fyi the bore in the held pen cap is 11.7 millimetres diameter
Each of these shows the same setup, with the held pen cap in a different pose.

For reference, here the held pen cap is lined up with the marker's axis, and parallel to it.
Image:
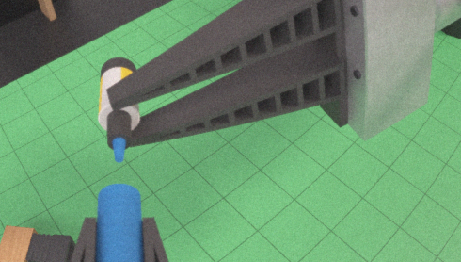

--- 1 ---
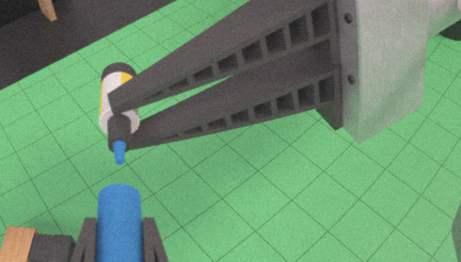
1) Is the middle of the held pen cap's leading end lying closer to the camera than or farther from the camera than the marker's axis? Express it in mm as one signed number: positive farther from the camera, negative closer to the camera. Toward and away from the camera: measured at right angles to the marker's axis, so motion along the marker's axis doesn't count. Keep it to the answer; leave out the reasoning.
-5.1

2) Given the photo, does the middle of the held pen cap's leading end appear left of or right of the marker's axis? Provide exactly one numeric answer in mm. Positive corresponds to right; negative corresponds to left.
-0.1

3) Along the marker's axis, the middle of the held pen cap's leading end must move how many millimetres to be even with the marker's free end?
22.9 mm

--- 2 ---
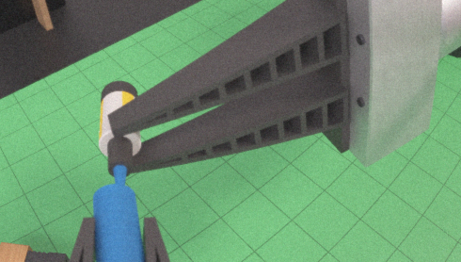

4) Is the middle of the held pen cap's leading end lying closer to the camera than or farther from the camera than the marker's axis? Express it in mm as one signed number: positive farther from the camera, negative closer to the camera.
-6.1

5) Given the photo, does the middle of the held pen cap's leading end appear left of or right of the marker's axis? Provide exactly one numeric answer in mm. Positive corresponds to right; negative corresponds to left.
-2.2

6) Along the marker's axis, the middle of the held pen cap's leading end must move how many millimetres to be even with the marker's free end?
10.4 mm

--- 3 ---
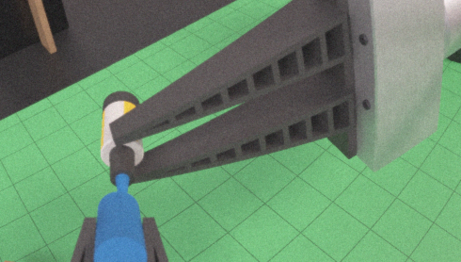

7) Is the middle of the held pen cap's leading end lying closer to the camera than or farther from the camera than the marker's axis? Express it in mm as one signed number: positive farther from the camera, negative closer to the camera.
0.8

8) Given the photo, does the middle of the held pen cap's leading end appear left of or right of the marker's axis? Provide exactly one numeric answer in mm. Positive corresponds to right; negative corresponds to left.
-1.5

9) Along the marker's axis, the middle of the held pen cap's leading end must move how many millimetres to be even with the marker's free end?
6.1 mm

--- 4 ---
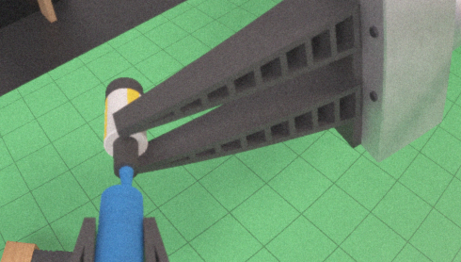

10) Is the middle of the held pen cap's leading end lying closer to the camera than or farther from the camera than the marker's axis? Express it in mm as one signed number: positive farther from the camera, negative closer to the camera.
-1.6

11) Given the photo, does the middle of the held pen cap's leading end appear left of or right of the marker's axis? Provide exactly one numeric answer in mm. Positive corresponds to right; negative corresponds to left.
-1.8

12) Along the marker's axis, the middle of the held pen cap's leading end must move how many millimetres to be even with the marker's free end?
5.5 mm

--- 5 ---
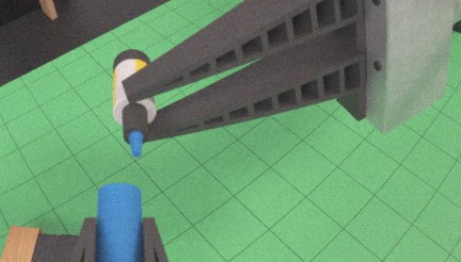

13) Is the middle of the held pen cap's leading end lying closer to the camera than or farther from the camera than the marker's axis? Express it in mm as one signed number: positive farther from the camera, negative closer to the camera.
3.3

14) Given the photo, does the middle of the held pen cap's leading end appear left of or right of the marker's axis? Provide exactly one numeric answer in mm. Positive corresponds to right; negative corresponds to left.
-6.6

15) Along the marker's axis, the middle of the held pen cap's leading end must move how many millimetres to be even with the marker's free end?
15.3 mm

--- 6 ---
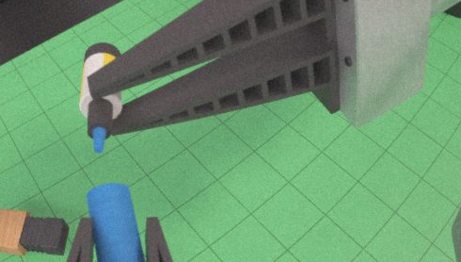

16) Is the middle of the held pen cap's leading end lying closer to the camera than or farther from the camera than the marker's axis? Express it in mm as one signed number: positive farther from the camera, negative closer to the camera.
-0.3

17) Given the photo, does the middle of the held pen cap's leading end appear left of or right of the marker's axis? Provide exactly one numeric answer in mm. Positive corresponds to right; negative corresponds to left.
3.9

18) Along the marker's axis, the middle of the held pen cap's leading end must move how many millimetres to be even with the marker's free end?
20.5 mm

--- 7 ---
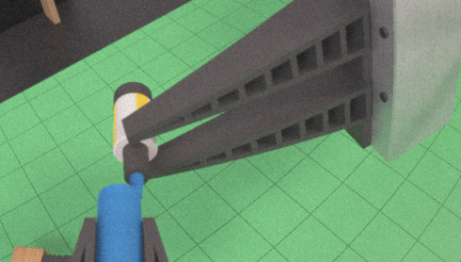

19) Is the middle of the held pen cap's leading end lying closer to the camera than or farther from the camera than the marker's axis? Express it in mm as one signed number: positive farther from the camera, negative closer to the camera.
-3.6

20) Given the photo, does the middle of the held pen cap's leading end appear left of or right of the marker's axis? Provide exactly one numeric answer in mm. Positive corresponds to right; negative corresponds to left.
-6.6

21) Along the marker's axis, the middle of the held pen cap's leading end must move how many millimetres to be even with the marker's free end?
2.5 mm
